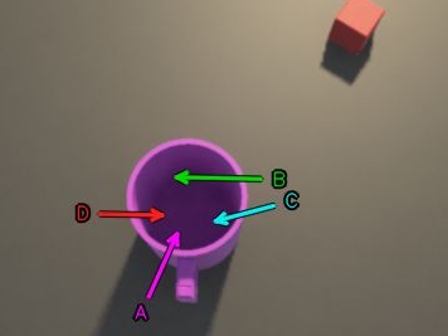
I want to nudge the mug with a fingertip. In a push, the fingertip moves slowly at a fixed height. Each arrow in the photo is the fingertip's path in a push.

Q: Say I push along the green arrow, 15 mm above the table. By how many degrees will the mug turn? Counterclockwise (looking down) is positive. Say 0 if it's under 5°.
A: 43
